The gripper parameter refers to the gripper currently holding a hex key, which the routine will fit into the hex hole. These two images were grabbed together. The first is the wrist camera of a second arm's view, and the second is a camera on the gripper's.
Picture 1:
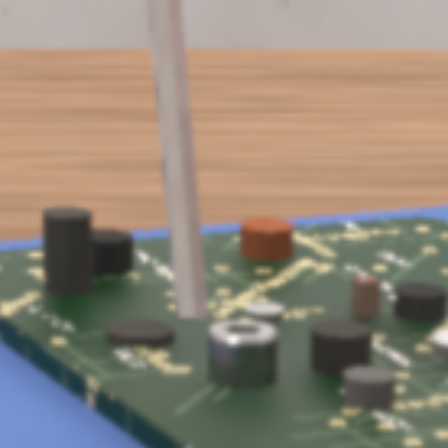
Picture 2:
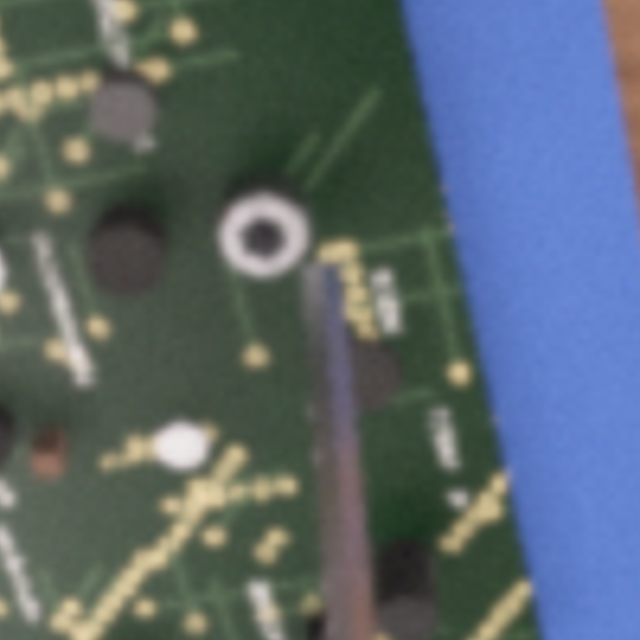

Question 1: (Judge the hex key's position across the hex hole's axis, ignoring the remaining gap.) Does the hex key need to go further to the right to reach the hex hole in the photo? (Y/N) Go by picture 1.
Y

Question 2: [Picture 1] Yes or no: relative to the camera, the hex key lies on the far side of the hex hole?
Yes

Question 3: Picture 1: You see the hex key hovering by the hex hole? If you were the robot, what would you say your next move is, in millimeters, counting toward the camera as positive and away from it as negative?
+2.0 mm

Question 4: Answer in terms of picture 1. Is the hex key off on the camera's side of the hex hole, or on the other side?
the other side

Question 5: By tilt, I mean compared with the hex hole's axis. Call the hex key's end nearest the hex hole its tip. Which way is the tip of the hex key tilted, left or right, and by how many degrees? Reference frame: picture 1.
Right, 5 degrees

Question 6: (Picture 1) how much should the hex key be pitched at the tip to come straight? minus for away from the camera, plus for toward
-10°

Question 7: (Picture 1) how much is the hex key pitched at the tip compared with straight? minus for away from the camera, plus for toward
+10°

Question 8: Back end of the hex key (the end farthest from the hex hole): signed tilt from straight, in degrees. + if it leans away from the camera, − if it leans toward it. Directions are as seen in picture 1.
10°
